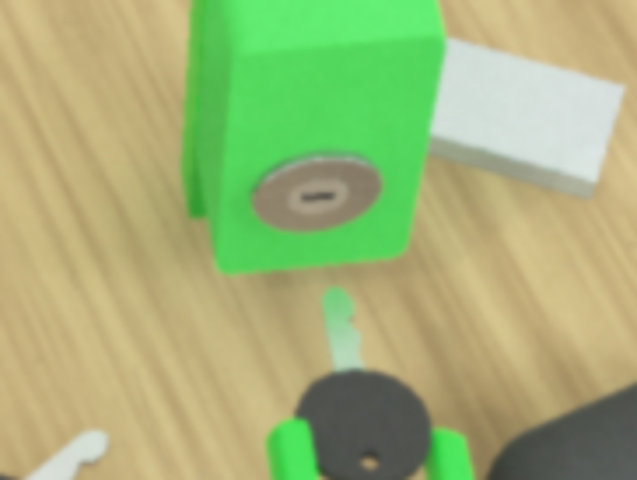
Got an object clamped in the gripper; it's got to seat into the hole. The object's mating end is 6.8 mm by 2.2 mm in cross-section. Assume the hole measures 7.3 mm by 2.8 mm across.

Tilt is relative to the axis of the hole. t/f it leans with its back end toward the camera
true
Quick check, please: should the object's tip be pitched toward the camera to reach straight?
Yes
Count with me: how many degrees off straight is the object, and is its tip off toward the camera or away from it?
6 degrees, away from the camera.
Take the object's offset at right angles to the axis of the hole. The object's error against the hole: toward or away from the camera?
Away
